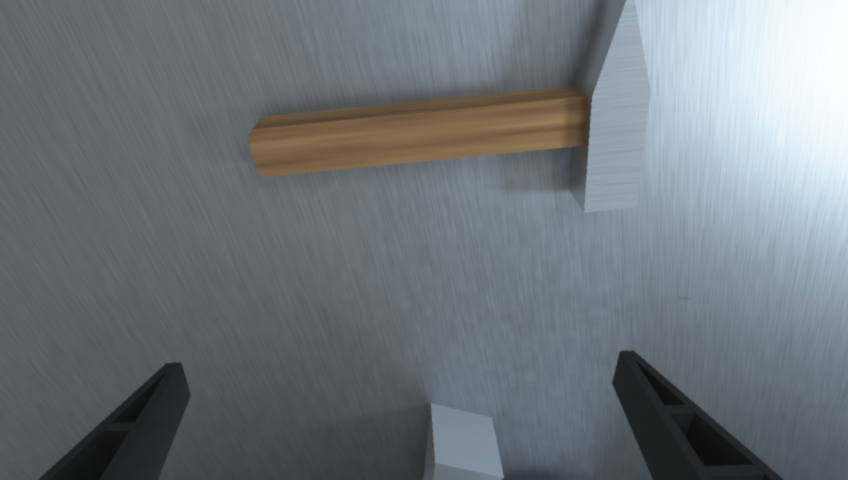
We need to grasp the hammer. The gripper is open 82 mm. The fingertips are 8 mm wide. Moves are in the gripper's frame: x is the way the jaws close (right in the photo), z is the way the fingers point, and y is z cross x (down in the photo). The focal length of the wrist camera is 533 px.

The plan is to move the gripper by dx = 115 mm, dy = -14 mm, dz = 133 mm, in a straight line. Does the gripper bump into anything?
No

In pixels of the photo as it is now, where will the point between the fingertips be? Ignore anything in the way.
(685, 105)

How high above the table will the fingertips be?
34 mm

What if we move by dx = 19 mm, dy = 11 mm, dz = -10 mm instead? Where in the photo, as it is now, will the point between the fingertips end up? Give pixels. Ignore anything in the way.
(507, 453)
